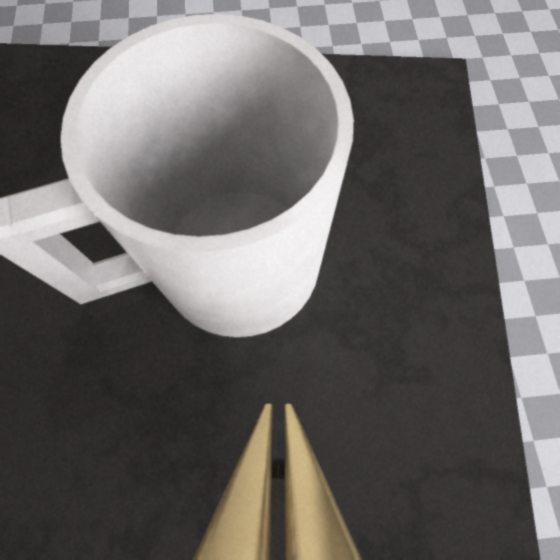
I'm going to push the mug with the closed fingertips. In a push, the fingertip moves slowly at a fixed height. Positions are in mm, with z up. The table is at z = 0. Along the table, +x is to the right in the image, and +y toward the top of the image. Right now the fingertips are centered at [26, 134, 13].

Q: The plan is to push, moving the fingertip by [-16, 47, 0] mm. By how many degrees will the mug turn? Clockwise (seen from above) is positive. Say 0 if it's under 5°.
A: 0

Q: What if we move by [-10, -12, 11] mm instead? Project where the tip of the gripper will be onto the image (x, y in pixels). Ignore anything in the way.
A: [248, 449]
